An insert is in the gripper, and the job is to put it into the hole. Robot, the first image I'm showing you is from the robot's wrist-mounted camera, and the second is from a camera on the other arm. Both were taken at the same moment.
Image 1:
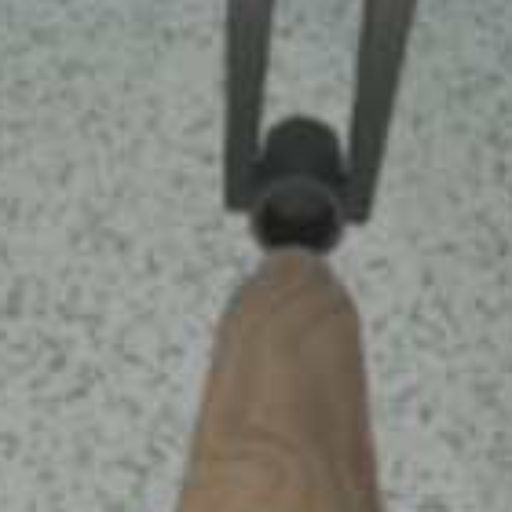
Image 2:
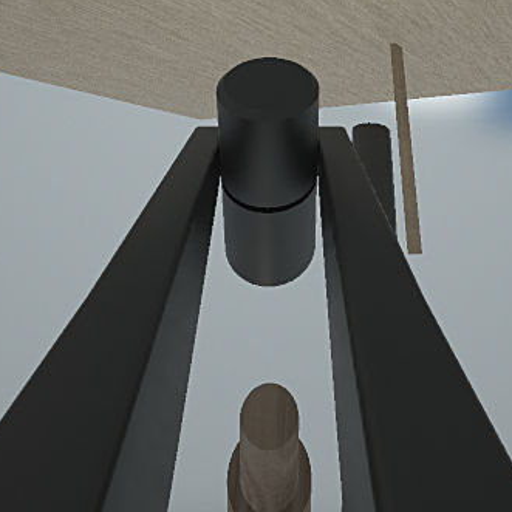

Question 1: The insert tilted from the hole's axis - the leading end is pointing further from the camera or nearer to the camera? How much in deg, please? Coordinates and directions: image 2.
7° further

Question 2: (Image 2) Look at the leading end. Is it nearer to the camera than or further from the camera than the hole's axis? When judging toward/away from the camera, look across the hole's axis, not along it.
Nearer

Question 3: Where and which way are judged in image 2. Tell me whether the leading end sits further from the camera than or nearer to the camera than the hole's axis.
Nearer
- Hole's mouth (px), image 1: (297, 222)
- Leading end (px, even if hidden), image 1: (293, 287)
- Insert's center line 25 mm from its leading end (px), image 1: (288, 357)
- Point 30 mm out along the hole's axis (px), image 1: (293, 298)
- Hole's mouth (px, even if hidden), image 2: (270, 242)
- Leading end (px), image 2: (269, 414)
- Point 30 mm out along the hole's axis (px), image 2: (271, 344)
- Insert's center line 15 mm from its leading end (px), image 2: (269, 468)
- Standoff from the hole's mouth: 40.1 mm
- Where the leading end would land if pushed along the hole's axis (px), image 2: (266, 278)
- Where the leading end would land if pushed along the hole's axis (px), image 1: (299, 185)

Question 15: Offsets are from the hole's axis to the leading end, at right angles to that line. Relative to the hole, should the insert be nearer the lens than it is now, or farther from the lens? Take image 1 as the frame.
Farther
